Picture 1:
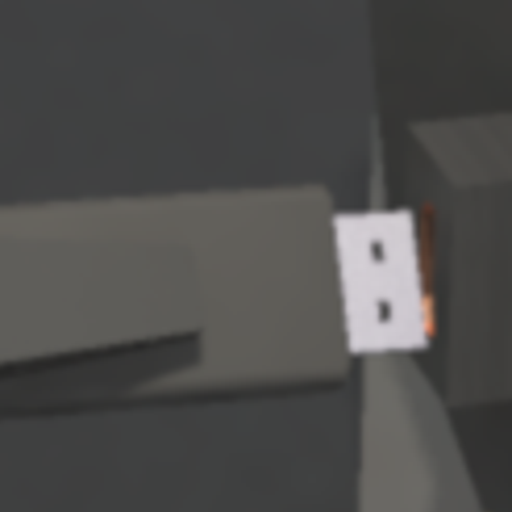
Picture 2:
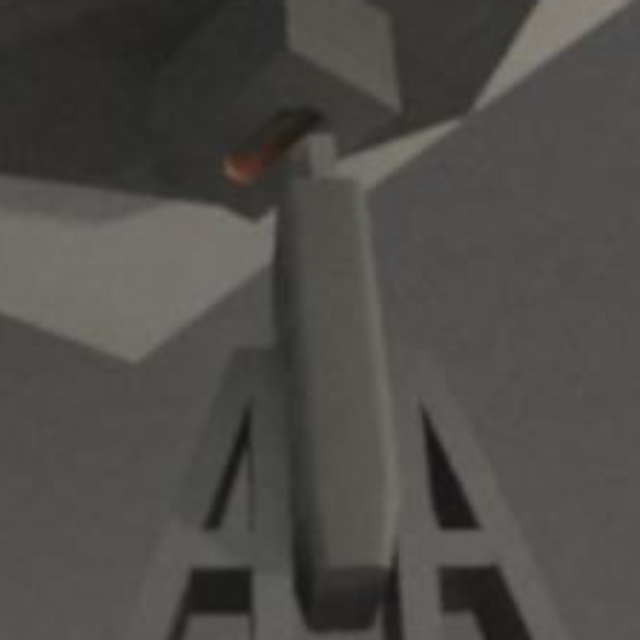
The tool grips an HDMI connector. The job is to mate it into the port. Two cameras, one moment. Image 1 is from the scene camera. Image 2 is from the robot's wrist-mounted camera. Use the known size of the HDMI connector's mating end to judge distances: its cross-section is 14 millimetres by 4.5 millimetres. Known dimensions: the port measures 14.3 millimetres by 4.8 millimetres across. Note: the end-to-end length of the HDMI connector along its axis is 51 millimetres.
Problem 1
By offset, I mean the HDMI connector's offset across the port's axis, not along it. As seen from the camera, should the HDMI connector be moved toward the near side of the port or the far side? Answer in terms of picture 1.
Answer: far

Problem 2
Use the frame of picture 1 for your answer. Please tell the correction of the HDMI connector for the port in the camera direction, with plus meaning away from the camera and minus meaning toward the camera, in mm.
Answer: +4.6 mm

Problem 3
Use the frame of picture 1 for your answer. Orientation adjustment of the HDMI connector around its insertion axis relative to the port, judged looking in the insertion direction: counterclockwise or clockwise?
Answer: clockwise

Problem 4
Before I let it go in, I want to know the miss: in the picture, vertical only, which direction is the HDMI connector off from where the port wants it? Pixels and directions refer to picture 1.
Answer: Down

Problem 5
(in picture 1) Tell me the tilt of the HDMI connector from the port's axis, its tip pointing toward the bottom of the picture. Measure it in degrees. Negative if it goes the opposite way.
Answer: 3

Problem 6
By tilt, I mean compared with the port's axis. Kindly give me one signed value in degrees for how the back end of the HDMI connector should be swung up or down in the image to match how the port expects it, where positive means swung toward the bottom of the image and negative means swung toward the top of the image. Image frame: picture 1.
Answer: +3°
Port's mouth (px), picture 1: [426, 265]
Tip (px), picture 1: [413, 283]
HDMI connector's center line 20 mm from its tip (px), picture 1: [228, 296]
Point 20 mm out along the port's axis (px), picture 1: [243, 287]
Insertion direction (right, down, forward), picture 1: [0.94, -0.08, 0.34]
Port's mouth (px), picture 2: [270, 142]
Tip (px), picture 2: [308, 176]
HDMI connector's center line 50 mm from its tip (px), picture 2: [345, 592]
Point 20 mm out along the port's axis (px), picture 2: [275, 288]
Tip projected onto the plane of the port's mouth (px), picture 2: [307, 156]
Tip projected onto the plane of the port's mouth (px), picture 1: [441, 279]

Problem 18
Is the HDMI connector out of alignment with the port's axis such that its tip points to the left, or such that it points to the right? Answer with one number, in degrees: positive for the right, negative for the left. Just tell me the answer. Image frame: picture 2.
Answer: -2

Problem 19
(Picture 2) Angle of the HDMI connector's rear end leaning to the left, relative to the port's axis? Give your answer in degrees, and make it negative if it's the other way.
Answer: -2
